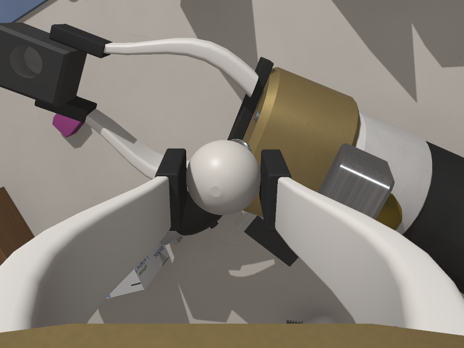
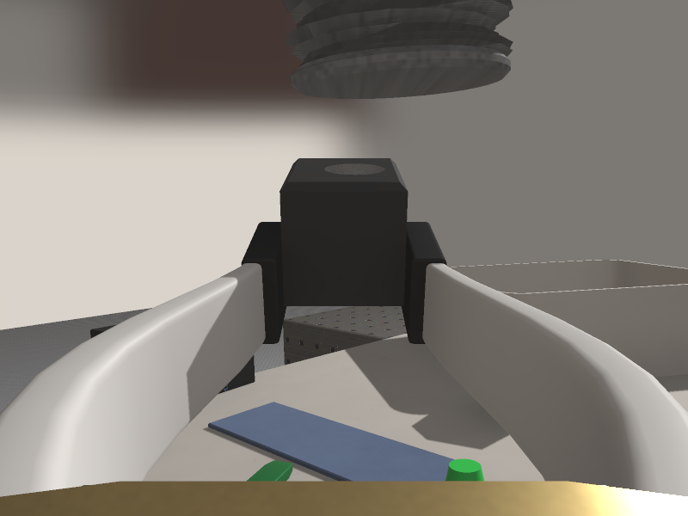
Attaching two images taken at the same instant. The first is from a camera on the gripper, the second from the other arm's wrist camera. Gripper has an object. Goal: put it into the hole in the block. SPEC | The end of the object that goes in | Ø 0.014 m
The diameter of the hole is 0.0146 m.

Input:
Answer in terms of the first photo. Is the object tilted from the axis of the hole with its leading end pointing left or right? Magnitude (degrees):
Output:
right, 11 deg
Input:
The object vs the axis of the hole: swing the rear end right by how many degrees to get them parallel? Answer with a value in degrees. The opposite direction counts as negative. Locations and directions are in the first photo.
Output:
11
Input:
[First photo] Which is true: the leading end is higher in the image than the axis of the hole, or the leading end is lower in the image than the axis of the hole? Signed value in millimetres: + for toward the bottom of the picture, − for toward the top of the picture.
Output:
36.9
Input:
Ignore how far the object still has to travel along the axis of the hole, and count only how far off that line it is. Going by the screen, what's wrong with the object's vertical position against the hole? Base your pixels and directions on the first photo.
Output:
It's low
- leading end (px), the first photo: [237, 153]
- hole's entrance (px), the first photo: [26, 61]
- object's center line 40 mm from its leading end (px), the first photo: [218, 186]
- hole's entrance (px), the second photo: [354, 168]
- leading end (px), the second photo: [399, 85]
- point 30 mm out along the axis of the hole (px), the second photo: [355, 36]
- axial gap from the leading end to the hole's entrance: 24.4 mm
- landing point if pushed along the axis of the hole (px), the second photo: [389, 419]
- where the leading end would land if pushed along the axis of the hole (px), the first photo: [235, 138]
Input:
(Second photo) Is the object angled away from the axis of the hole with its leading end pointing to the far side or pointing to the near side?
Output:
near side
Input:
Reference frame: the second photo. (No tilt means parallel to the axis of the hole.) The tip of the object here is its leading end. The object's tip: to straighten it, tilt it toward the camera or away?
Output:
Away, by 11°.
